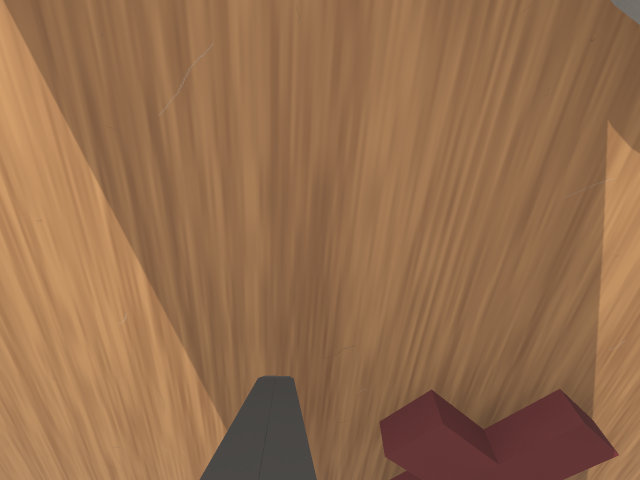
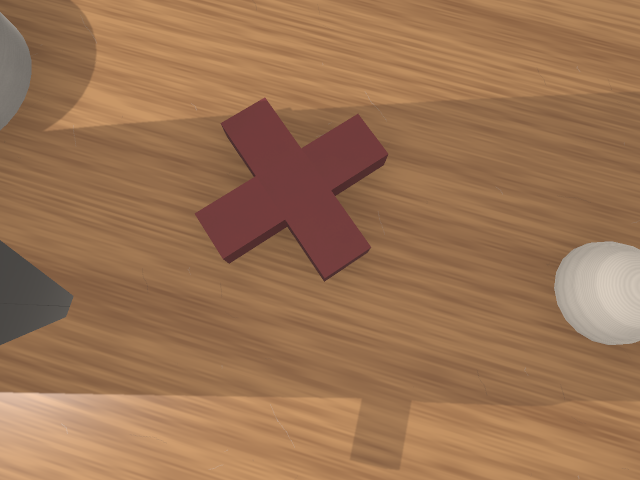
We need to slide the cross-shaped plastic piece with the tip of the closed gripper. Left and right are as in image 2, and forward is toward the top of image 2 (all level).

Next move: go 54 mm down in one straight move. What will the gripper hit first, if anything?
The table
